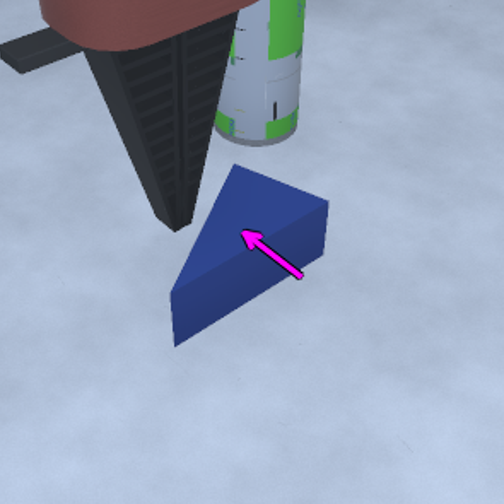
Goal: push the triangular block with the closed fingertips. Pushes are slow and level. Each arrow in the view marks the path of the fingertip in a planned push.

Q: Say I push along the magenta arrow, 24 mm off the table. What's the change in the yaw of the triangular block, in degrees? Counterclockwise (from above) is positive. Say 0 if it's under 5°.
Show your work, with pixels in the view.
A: The push goes from [300, 275] to [244, 233].
In the view, it goes mostly left.
The center of mass is at [246, 243]. Projected to the push's height, it's at [246, 234].
The push's line passes through the center of mass.
Pushing left, through the center of mass, slides it with almost no turn.
Answer: 0
